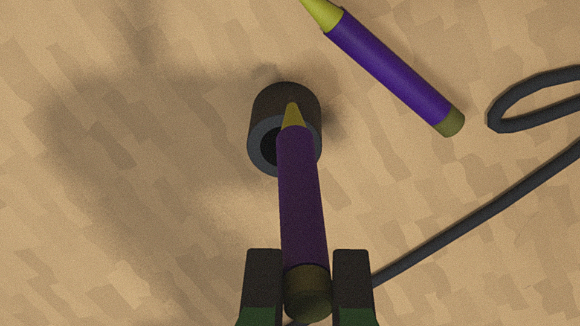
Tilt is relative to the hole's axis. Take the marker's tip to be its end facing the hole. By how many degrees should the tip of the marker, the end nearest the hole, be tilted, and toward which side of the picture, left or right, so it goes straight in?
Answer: 4° to the right
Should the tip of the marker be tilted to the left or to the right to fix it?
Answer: The tip should be tilted to the right.
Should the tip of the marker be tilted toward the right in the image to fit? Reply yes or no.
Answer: yes
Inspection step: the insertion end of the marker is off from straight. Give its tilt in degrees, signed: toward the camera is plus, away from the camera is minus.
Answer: 5°
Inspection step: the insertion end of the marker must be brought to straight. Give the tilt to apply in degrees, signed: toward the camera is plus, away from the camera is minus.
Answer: -5°
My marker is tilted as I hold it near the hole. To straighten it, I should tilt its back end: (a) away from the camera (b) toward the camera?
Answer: b
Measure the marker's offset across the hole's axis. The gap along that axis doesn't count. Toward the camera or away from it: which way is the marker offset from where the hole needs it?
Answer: Toward
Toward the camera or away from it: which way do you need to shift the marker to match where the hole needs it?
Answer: Away
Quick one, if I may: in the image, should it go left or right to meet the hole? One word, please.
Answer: left
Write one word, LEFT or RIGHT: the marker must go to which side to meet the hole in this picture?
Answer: LEFT
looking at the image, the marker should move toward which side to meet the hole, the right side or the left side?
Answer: the left side
